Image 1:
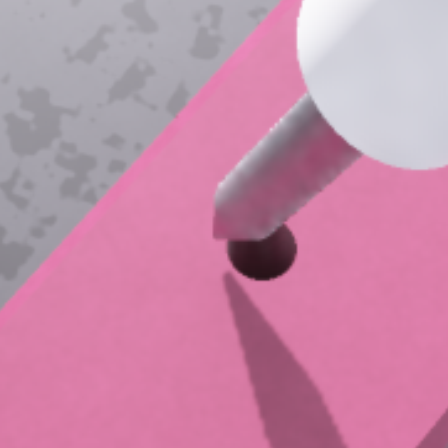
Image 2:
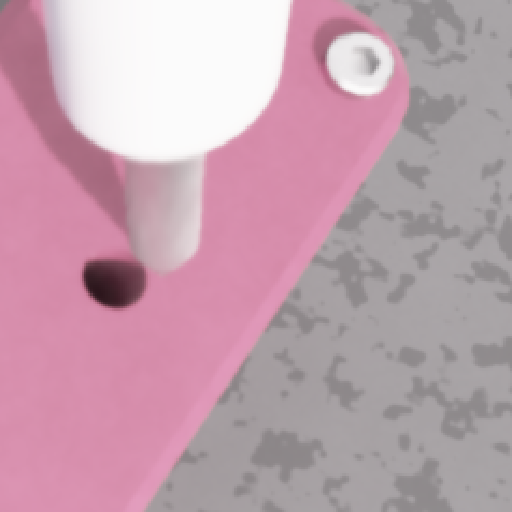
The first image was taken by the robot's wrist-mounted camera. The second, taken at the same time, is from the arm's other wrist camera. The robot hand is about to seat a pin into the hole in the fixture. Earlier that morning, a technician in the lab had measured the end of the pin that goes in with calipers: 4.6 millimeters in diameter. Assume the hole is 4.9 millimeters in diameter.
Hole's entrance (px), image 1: [261, 247]
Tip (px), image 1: [217, 235]
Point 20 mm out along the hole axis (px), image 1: [255, 108]
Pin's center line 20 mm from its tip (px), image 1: [318, 139]
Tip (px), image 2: [163, 272]
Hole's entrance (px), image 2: [114, 277]
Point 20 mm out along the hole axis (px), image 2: [223, 189]
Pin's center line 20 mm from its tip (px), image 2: [163, 158]
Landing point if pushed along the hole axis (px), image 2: [155, 278]
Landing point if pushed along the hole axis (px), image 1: [218, 244]

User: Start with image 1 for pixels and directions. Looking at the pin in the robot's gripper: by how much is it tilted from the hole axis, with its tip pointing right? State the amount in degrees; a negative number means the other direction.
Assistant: -19

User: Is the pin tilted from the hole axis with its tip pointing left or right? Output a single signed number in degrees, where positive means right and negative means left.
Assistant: -19

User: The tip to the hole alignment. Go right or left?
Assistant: Right

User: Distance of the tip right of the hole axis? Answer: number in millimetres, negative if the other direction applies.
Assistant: -3.0

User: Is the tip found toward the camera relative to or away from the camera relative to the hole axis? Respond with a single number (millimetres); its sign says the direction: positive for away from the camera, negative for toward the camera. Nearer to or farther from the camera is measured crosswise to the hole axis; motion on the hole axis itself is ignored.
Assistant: 0.4

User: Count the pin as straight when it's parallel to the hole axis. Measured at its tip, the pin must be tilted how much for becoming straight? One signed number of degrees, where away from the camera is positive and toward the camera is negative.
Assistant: -8°

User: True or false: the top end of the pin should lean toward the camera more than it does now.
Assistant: False

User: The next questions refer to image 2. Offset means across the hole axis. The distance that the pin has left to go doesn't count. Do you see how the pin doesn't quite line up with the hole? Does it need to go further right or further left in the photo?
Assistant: It needs to go further left.

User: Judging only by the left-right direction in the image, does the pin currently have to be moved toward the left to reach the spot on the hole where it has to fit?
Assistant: Yes

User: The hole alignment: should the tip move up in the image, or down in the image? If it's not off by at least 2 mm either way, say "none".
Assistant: none

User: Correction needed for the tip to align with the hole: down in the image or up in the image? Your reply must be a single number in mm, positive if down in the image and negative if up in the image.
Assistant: -0.1
